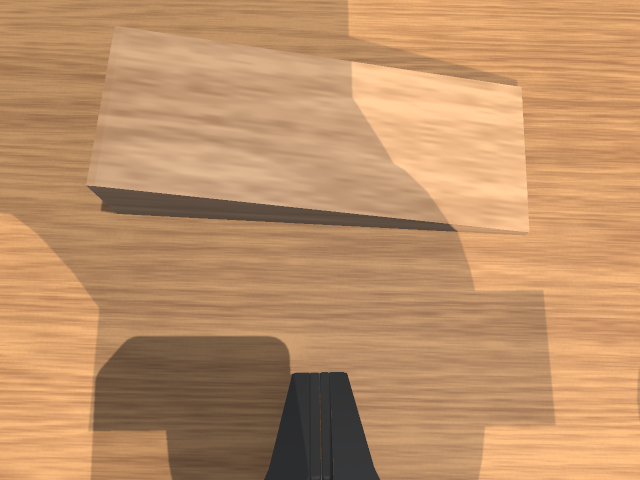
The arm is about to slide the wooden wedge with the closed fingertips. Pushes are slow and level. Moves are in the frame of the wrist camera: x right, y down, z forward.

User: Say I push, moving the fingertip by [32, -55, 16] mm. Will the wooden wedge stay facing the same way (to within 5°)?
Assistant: No.

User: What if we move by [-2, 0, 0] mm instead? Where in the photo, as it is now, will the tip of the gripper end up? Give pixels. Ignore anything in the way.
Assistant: [310, 376]

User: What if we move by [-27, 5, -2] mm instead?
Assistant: [210, 397]
